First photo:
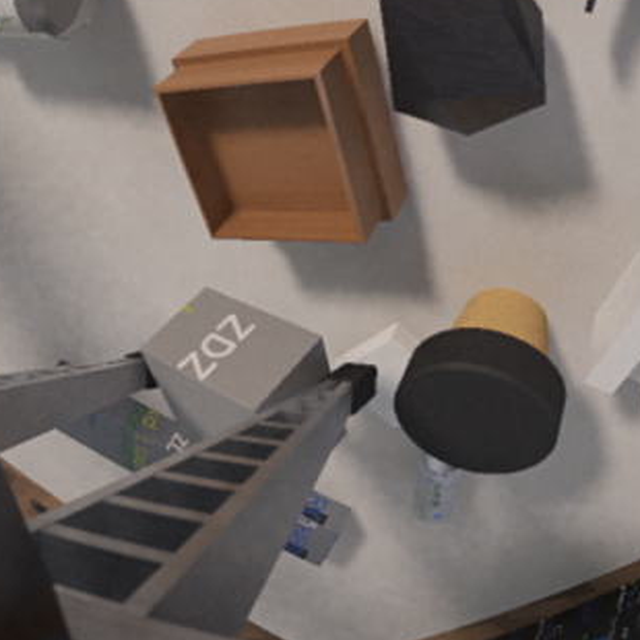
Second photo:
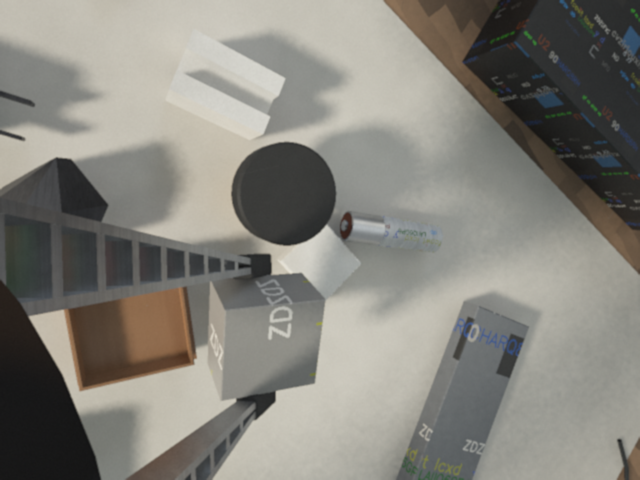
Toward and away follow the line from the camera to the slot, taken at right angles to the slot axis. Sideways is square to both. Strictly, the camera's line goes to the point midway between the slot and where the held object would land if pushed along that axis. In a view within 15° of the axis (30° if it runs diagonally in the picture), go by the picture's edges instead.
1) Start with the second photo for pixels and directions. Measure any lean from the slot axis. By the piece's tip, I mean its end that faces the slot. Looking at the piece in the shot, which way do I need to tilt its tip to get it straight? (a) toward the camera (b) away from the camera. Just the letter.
b
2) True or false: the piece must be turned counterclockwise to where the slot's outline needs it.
True
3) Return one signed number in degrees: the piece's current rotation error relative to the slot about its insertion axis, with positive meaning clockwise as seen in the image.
6.6
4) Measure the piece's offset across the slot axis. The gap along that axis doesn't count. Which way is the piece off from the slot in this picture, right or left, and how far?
Right, 41.4 mm
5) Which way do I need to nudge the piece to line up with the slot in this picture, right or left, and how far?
Left, 41.4 mm
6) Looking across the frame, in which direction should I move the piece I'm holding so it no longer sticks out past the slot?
To the left.
